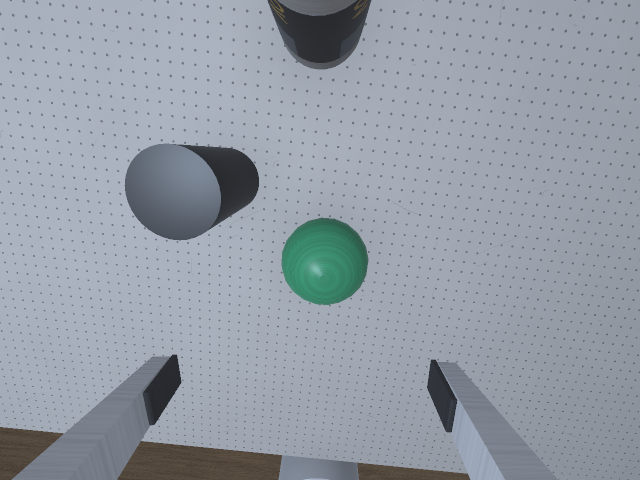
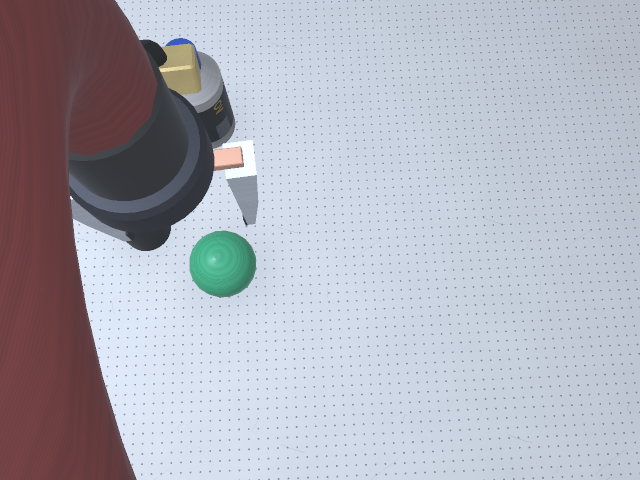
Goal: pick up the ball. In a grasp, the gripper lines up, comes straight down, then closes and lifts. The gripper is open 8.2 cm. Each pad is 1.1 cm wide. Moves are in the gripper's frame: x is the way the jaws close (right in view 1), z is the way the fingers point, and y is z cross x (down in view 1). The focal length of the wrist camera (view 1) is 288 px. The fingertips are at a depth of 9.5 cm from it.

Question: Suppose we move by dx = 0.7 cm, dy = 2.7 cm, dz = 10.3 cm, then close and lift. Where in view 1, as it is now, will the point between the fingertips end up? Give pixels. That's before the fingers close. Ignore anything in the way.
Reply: (324, 297)

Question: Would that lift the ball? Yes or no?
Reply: No

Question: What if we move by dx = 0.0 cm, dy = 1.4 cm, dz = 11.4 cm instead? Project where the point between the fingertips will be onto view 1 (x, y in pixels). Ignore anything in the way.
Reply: (315, 273)
